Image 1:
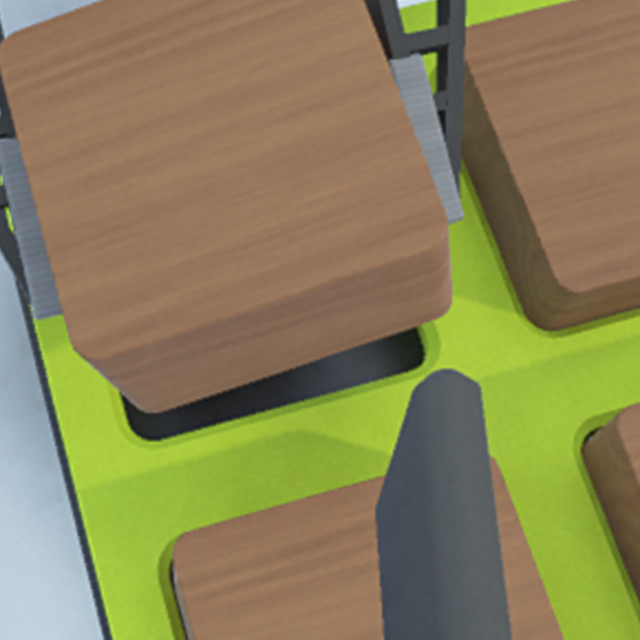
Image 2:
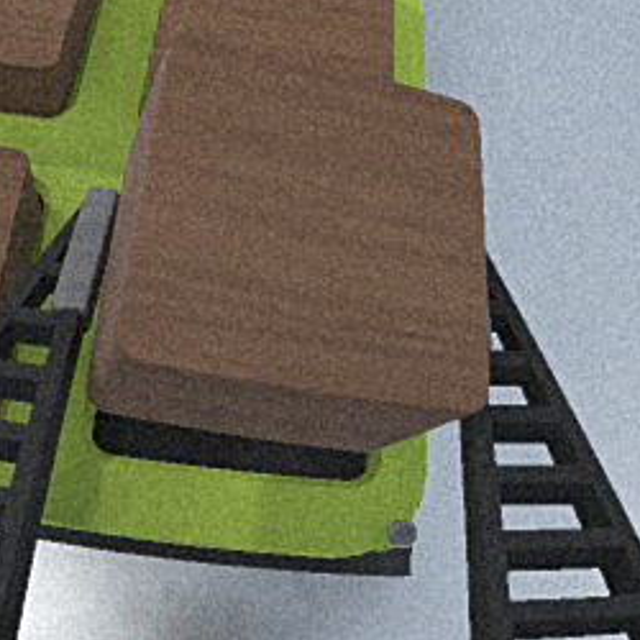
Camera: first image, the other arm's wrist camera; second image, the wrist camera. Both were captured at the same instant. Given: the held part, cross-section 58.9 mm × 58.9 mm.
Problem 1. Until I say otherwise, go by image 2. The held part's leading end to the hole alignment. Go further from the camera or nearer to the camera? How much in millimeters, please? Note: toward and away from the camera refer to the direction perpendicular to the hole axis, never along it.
1.3 mm nearer
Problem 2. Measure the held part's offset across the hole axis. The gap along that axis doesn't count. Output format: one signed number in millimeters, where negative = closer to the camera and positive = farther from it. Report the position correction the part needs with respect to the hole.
-1.3
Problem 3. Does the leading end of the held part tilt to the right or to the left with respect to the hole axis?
left
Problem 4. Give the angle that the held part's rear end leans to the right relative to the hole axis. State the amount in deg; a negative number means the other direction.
11.8
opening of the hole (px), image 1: (242,260)
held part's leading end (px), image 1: (248,217)
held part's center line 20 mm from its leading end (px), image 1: (229,175)
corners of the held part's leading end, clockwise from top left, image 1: (59,132), (351,28), (460,312), (137,419)
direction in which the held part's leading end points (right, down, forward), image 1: [0.20, 0.33, 0.92]
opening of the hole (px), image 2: (242,335)
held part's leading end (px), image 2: (254,290)
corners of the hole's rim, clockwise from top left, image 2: (129,197), (379,230), (371,481), (86,449)
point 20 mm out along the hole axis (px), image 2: (251,304)
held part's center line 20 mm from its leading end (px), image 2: (288,253)
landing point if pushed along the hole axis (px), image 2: (244,329)
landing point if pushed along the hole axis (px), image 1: (243,266)
